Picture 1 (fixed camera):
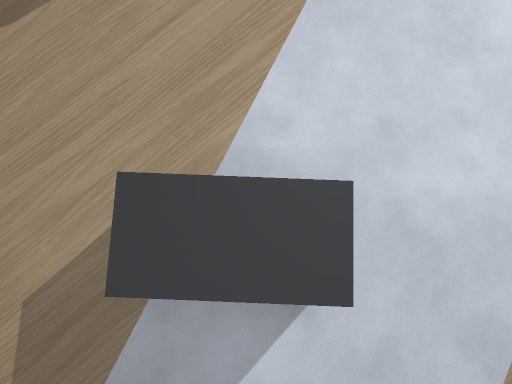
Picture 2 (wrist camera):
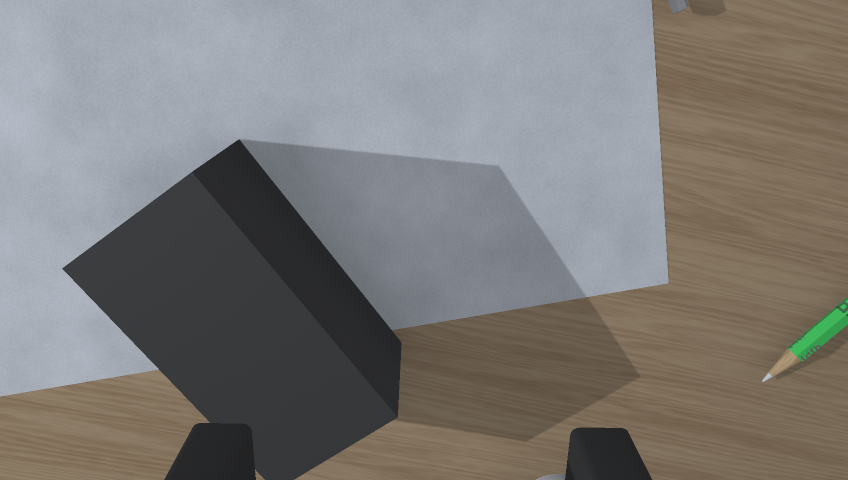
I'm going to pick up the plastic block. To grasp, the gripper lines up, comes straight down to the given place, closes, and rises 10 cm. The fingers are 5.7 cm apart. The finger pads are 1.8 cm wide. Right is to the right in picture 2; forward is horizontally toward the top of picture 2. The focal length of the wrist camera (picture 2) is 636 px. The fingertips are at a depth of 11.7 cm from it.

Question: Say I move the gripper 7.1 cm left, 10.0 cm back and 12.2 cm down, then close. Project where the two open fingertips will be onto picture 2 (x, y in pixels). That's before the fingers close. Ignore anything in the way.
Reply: (175, 470) and (313, 472)

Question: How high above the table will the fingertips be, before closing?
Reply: 4.1 cm

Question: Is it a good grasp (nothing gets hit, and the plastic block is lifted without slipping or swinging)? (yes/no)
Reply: no

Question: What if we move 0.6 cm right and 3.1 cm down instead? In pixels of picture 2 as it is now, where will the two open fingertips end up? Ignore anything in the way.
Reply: (315, 379) and (562, 382)

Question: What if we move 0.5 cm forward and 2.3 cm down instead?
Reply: (279, 378) and (543, 382)
